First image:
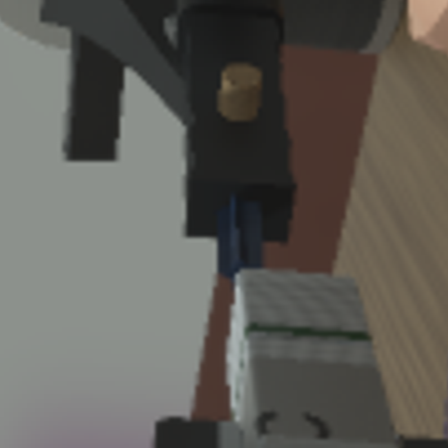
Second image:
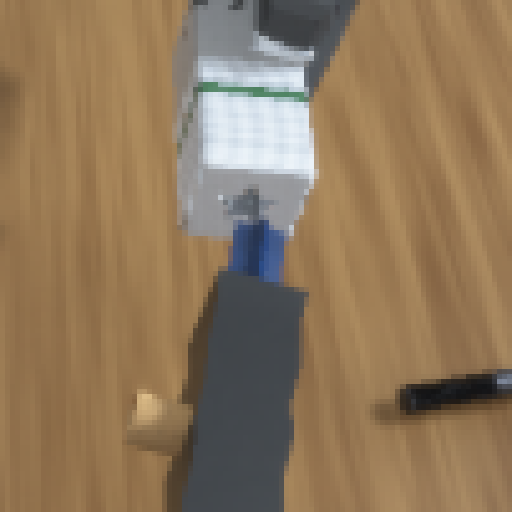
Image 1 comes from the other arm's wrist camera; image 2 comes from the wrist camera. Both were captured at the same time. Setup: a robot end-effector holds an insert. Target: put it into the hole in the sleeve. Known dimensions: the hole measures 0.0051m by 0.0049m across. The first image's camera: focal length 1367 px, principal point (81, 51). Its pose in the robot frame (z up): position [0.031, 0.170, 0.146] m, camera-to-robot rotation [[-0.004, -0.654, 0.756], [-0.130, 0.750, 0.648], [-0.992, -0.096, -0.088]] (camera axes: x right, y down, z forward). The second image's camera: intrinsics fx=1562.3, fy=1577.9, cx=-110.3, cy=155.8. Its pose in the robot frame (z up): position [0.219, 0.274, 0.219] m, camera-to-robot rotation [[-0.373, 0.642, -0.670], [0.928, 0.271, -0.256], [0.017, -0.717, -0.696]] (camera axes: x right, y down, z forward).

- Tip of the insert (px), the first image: (243, 275)
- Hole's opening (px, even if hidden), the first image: (290, 319)
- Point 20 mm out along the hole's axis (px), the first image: (272, 210)
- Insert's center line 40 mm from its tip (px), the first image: (229, 48)
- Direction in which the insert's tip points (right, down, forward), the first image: [-0.06, 0.55, -0.83]
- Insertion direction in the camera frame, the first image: [-0.04, 0.40, -0.92]
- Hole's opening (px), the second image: (246, 206)
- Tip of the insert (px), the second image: (258, 232)
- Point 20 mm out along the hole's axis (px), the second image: (261, 386)
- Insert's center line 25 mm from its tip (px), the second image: (225, 471)
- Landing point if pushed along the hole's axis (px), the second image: (254, 178)
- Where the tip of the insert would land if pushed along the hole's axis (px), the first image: (247, 313)

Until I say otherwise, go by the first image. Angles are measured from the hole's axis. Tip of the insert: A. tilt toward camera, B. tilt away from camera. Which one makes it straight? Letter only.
A

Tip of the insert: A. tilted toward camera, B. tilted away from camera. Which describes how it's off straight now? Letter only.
B

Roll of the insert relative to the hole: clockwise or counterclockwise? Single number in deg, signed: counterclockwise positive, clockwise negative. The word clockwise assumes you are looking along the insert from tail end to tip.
-1.3

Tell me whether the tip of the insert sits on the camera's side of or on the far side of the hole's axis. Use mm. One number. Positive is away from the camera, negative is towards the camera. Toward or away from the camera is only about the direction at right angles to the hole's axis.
-1.2

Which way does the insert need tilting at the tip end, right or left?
Right

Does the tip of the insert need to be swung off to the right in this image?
Yes.
